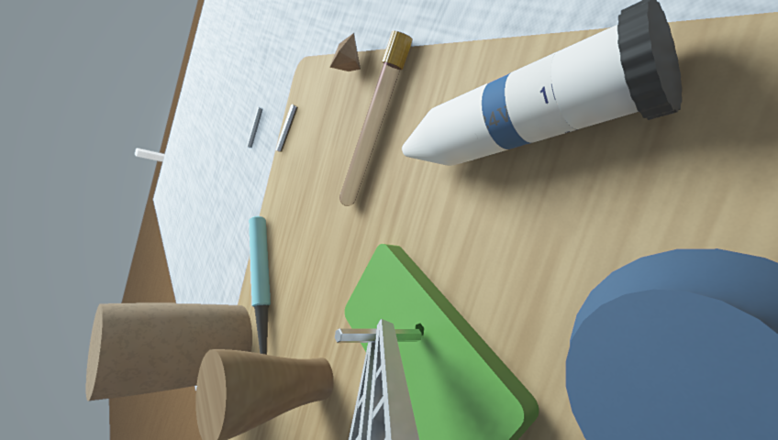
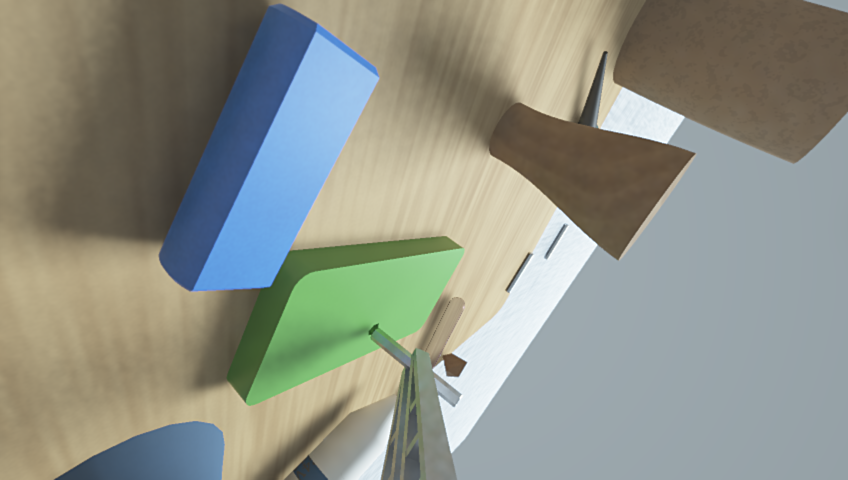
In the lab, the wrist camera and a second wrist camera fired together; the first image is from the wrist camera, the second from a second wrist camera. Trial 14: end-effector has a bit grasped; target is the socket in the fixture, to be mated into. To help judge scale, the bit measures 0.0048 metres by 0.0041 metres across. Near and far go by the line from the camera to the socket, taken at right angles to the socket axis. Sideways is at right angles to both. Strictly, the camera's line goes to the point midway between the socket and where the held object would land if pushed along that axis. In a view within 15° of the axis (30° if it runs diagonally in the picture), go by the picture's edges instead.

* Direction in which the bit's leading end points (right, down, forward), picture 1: [0.79, 0.17, 0.59]
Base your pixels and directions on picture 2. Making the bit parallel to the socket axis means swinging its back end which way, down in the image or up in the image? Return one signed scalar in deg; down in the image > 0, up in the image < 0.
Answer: 3
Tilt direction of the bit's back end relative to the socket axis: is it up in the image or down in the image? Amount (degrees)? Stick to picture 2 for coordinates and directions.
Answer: Up, 3°
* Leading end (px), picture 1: (418, 335)
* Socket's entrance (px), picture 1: (419, 329)
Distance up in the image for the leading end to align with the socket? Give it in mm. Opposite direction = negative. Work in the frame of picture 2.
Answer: 1
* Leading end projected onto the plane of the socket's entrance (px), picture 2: (370, 329)
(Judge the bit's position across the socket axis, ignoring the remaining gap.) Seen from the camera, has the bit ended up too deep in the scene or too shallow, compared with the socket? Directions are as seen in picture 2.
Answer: Too shallow
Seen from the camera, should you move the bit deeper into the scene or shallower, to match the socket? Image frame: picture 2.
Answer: Deeper
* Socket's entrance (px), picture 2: (373, 329)
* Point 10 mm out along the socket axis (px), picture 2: (393, 348)
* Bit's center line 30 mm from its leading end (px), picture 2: (444, 390)
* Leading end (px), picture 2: (374, 333)
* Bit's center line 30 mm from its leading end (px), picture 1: (352, 335)
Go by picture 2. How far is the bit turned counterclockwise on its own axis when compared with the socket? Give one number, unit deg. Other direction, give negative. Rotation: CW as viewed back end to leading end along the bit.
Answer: 1
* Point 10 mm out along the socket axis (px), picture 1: (400, 331)
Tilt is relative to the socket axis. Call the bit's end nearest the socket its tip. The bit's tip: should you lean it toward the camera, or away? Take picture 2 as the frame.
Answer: away
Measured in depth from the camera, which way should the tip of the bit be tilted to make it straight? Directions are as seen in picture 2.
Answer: Away from the camera
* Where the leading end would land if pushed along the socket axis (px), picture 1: (421, 335)
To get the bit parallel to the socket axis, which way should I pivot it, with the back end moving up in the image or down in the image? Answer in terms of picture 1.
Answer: Down
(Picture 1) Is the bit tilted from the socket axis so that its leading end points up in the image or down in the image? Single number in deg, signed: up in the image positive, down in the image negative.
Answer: -3
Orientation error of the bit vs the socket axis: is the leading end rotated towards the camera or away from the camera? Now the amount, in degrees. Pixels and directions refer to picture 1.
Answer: Towards, 4°
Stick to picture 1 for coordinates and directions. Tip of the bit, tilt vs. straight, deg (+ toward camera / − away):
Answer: 4°
